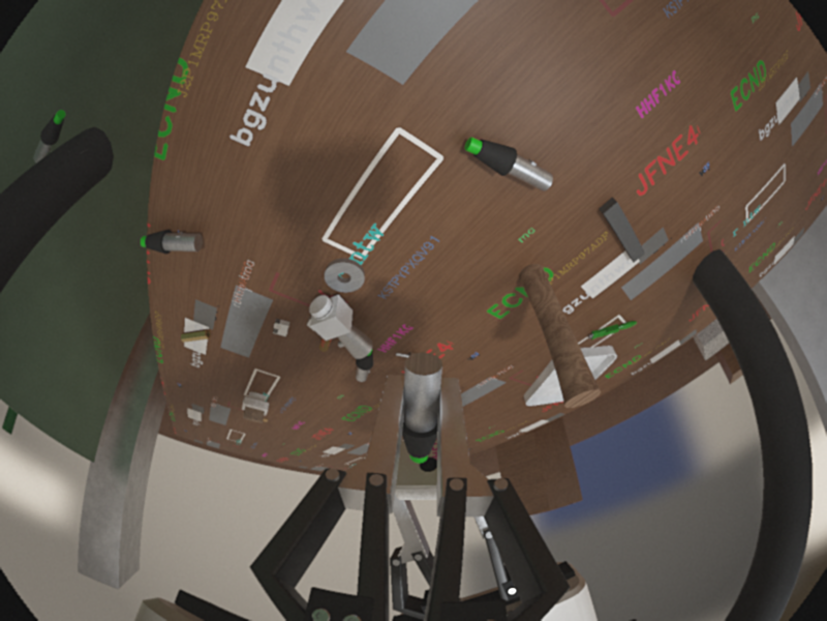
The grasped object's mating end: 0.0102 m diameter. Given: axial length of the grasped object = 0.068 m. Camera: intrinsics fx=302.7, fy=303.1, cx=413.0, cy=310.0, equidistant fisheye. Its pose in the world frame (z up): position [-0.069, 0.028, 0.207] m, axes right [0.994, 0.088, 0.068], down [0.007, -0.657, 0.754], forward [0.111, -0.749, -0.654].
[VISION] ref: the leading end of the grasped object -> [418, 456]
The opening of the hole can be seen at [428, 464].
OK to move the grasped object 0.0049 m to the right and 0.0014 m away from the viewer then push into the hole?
Not yet. Swing the grasped object's rear end 8° to the left, pivoting on its tip. Then make that move, and slide it straight in.

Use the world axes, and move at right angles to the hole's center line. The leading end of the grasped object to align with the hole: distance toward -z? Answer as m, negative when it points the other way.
0.0017

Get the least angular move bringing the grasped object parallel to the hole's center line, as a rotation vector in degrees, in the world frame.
[-2, 3, 7]

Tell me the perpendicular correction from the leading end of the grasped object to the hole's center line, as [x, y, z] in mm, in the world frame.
[4.8, 0.2, -1.7]

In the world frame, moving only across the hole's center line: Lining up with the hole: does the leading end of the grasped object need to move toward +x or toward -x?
+x

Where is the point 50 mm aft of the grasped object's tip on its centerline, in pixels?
[422, 394]

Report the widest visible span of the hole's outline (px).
19 px

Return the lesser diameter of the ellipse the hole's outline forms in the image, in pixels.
15 px

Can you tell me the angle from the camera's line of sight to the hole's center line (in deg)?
34°

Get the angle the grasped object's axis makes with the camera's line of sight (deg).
35°

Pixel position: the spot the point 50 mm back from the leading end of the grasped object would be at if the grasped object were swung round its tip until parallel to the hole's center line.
[406, 393]

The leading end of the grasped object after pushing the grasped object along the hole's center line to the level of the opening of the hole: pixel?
[420, 467]
